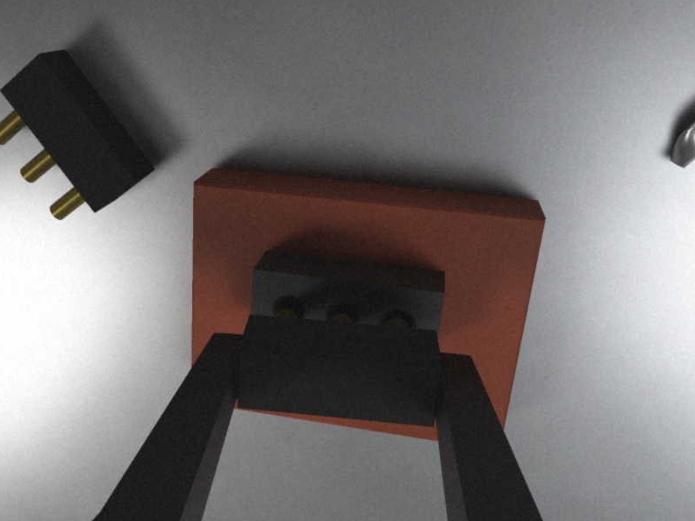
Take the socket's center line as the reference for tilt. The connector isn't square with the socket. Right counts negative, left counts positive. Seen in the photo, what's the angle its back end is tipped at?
-6°
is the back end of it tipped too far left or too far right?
right
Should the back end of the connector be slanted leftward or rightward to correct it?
It should be slanted leftward.
